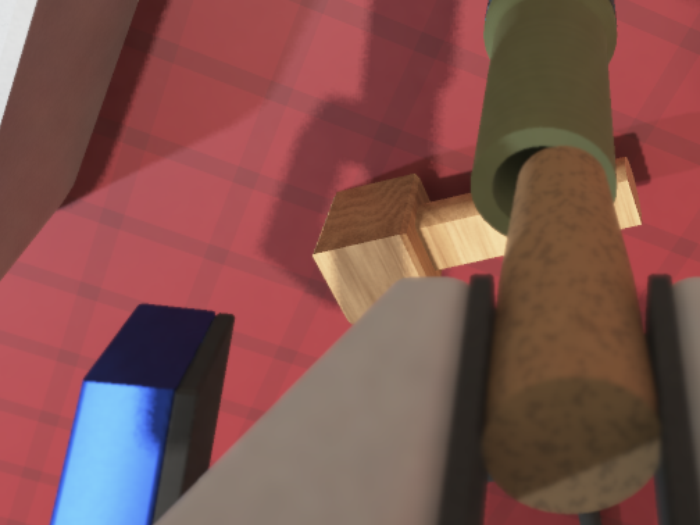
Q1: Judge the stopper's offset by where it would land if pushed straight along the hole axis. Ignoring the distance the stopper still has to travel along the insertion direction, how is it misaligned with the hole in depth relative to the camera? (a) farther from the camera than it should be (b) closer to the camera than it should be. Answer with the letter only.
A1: b

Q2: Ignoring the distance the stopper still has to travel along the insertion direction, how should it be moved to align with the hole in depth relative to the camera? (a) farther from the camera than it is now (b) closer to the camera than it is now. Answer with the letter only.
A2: a

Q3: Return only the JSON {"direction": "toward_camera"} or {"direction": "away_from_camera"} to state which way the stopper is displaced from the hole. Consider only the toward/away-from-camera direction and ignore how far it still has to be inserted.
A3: {"direction": "toward_camera"}

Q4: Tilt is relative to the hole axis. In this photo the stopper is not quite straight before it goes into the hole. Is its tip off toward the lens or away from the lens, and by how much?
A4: Away from the lens, 5.6°

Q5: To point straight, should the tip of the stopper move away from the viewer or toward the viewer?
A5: toward

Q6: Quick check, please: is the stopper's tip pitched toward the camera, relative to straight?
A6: No

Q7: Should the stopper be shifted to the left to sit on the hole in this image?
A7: Yes

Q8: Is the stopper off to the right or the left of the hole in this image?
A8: The right

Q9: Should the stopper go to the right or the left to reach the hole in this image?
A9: The left

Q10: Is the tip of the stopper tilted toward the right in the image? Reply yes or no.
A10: no

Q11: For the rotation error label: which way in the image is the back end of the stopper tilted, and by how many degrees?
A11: Right, 1.6°

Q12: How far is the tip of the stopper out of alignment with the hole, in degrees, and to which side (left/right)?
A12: 1.6 degrees, left
